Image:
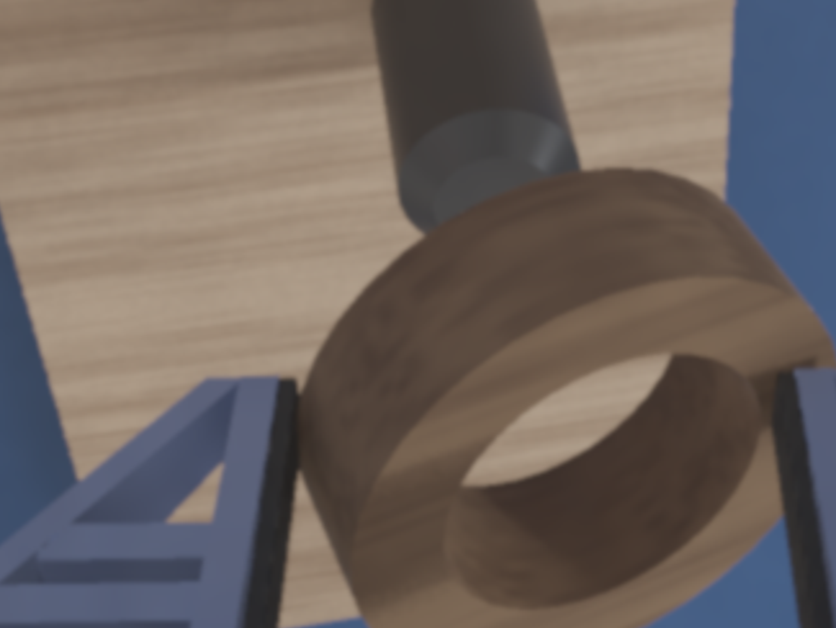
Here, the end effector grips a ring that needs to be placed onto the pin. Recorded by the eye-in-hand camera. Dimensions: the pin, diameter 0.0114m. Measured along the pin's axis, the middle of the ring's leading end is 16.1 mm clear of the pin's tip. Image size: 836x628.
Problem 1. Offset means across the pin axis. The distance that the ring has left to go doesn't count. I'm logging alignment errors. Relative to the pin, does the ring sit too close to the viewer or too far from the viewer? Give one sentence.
It sits too close to the viewer.

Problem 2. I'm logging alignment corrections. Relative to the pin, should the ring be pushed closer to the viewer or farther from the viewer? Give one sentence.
It should be pushed farther from the viewer.

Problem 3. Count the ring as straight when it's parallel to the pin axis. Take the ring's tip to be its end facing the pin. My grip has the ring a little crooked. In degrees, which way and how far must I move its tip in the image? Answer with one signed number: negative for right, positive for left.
-15°

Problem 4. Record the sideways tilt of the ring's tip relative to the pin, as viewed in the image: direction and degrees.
Left, 15°

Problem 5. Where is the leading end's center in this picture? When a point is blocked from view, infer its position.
[535, 366]

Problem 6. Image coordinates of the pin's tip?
[494, 203]

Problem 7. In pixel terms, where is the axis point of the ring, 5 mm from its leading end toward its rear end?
[576, 434]

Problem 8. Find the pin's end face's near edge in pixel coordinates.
[484, 158]

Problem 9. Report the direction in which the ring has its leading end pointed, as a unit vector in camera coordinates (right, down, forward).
[-0.43, -0.56, 0.71]

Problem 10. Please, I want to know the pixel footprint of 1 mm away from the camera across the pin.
12.2

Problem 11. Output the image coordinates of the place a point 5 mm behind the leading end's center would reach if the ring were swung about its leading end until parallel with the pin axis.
[551, 440]

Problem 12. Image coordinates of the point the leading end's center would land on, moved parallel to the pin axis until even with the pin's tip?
[492, 164]
